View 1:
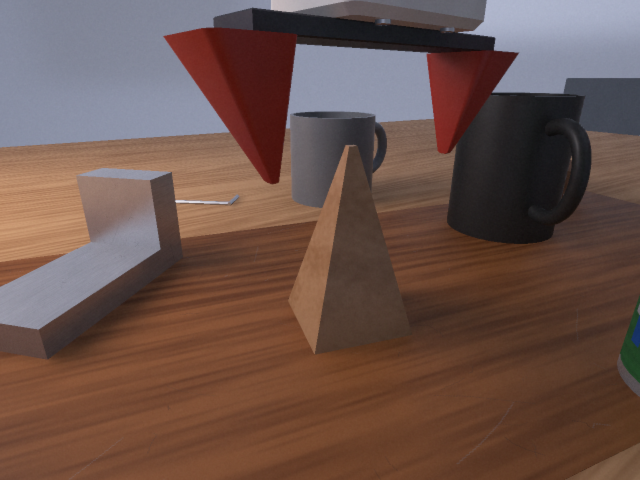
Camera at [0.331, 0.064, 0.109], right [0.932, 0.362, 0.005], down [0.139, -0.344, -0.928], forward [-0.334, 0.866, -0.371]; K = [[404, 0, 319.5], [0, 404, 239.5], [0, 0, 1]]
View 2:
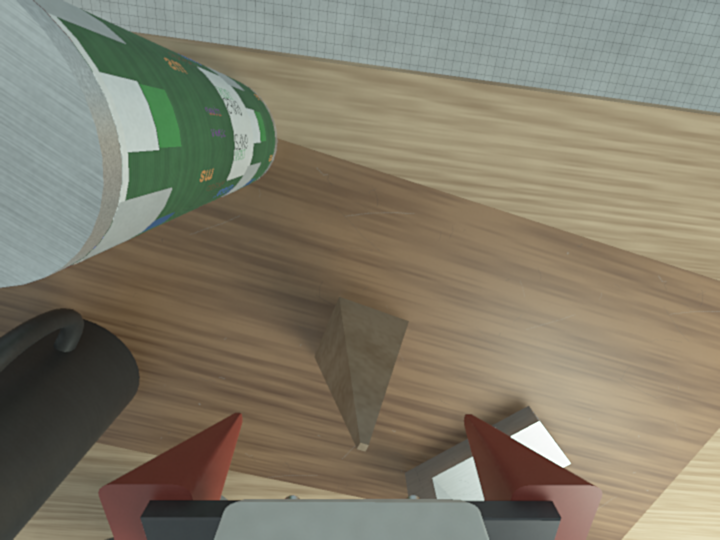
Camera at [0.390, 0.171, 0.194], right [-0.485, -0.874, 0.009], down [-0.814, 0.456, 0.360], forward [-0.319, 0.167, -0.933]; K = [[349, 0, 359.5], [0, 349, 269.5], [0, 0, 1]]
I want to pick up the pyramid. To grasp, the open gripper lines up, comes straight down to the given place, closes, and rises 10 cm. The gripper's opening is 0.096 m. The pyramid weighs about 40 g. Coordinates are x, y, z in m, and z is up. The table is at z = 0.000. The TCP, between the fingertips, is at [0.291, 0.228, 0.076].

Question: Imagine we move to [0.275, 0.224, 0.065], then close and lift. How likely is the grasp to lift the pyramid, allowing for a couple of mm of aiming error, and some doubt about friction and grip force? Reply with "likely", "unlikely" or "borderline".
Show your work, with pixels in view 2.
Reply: Open fingertips: [275, 419] and [477, 420]
Their height above the table: 0.065 m
Way in: clear.
The fingers overlap it by 0.018 m from their tips.
Width at the pads: 0.014 m
Once gripped, the pads press on it about 20° from head-on.
Weight: about 40 g
Center of mass: [361, 360], 0.003 m horizontally from the middle of where it's gripped
The pads can hold that.
Answer: likely

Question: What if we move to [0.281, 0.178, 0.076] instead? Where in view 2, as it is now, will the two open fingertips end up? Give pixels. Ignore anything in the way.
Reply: [355, 387] and [583, 388]

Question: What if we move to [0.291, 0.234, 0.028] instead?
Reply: [259, 357] and [429, 358]

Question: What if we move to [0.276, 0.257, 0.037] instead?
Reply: [236, 403] and [407, 404]

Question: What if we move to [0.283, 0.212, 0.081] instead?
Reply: [281, 423] and [510, 424]
